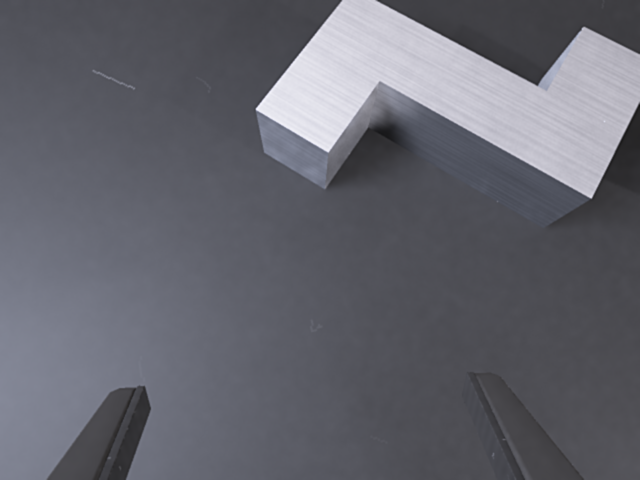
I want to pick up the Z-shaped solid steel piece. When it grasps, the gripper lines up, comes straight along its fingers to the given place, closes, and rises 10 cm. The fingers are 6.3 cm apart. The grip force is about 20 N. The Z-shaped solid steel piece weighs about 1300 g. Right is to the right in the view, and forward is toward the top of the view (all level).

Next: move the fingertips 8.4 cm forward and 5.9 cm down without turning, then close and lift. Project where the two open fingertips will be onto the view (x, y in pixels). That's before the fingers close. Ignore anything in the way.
[225, 153] and [390, 150]

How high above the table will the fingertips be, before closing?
1.2 cm

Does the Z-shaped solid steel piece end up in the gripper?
No
